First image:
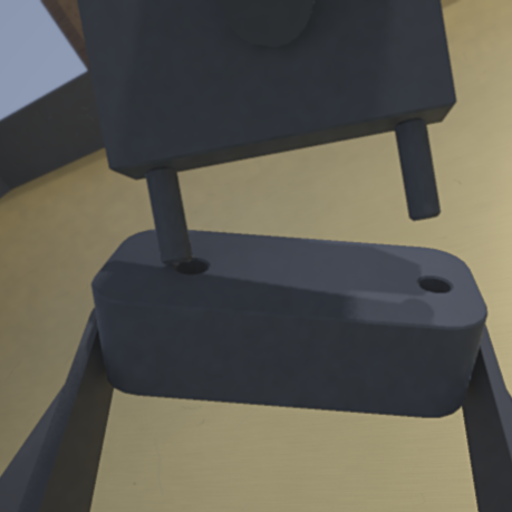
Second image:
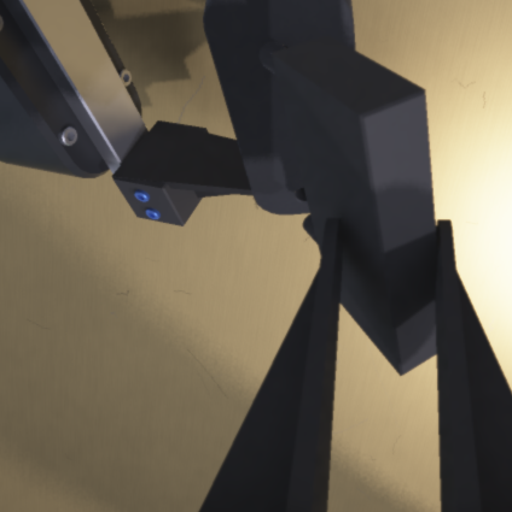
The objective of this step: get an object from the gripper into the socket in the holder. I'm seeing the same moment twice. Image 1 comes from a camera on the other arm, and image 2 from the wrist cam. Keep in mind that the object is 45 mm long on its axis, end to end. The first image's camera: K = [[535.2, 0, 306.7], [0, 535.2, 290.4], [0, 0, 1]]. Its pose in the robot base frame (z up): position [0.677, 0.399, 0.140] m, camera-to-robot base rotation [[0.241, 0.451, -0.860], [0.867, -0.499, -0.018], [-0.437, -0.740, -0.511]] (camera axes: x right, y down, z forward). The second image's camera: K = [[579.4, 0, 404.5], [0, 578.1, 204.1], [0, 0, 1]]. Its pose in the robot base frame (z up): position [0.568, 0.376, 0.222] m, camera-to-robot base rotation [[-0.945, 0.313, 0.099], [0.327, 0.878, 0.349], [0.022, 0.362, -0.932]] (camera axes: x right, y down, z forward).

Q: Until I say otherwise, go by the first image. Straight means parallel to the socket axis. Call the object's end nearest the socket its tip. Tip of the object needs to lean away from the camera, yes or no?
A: Yes
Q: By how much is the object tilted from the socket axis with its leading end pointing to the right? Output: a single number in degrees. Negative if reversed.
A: +14
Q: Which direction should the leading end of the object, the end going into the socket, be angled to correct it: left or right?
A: left
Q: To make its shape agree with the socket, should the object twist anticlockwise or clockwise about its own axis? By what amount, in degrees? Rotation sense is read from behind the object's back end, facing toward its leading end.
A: Clockwise, 1°
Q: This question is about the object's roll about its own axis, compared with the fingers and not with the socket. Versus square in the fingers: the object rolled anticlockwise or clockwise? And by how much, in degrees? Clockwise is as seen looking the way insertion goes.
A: Anticlockwise, 8°
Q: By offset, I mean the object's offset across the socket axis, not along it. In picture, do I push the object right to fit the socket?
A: Yes
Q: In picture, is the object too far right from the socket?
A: No
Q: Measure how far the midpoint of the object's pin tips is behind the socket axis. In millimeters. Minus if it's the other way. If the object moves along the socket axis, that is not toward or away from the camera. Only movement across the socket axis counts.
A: 0.0
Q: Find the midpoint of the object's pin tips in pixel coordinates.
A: (299, 241)
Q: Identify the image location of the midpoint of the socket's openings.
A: (313, 275)
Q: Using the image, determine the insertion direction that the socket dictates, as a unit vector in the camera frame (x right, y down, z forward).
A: [-0.06, 0.86, 0.51]
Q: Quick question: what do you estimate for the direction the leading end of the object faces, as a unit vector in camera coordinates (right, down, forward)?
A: [0.17, 0.98, 0.04]
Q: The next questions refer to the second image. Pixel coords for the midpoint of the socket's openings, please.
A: (295, 135)
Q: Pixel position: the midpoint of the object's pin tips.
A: (293, 145)
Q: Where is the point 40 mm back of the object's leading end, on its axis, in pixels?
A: (395, 240)
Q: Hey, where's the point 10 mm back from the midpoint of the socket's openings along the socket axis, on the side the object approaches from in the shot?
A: (294, 167)
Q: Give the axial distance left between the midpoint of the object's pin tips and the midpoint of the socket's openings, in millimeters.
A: 6.0 mm
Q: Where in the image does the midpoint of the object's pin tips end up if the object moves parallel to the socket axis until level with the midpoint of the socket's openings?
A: (293, 126)
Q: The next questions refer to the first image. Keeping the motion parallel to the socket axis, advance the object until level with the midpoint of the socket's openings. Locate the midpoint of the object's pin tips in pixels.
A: (297, 273)
